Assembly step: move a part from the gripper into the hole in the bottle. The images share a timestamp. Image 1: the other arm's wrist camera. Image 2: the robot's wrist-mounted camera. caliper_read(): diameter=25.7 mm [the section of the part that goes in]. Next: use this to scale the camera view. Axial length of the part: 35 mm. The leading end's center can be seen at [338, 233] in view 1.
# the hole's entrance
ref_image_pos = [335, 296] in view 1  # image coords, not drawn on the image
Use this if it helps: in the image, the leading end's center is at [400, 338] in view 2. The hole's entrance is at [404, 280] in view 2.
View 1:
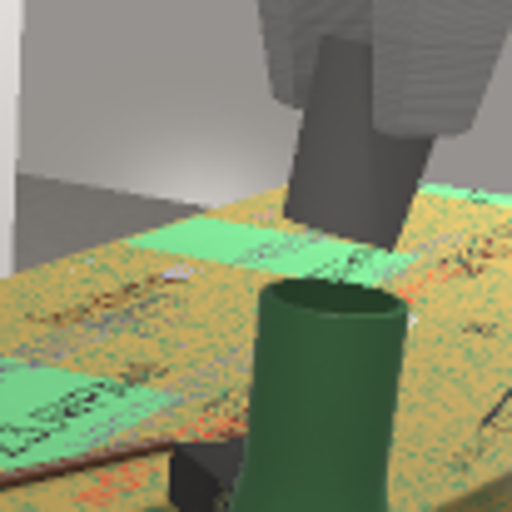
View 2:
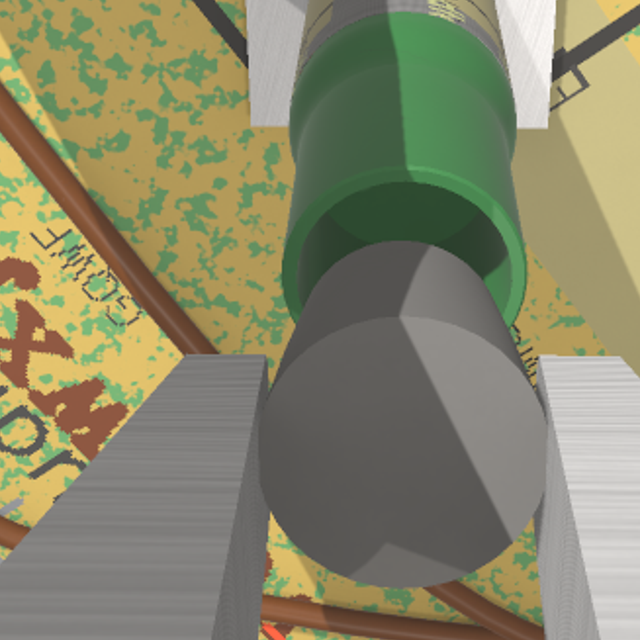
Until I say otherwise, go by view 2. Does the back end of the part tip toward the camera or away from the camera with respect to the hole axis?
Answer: Toward
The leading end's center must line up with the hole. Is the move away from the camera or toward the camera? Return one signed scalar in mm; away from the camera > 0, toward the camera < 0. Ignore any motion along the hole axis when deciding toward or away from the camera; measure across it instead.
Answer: -1
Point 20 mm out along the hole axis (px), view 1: [347, 196]
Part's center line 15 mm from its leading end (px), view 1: [359, 158]
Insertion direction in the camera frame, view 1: [-0.11, 0.93, 0.36]
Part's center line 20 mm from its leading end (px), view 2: [401, 399]
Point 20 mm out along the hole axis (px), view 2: [405, 364]
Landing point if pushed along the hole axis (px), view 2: [400, 286]
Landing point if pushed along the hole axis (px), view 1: [330, 296]
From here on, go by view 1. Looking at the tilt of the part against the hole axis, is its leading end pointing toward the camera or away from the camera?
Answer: Toward
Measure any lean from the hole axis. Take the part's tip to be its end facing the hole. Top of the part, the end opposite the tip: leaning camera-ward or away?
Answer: Away
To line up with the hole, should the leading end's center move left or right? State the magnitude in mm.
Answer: Right, 1 mm
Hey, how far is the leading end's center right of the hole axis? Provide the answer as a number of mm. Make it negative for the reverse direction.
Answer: -1
